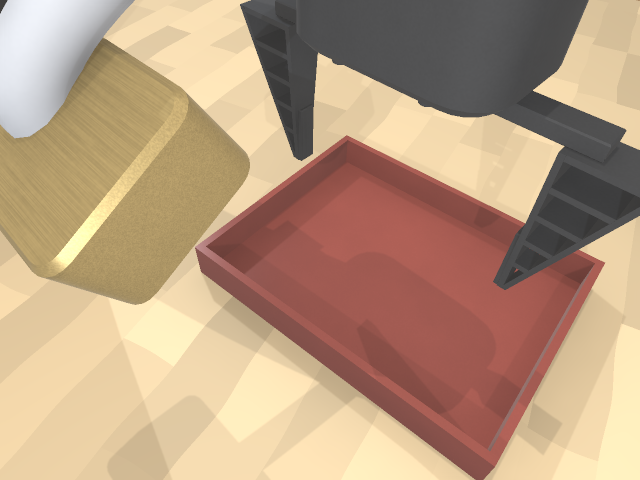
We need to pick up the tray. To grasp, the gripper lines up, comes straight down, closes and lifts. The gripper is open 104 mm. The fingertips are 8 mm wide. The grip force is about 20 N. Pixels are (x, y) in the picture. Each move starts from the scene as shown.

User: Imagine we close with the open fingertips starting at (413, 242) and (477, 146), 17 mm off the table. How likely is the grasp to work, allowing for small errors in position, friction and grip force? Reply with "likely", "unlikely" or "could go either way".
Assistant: could go either way

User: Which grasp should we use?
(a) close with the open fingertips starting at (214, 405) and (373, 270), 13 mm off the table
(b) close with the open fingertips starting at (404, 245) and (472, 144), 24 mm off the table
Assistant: (a)

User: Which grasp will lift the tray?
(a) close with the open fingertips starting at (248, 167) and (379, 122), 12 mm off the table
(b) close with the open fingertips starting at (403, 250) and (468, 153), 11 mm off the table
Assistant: (b)

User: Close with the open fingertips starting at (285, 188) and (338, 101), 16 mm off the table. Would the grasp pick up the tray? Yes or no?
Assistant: No
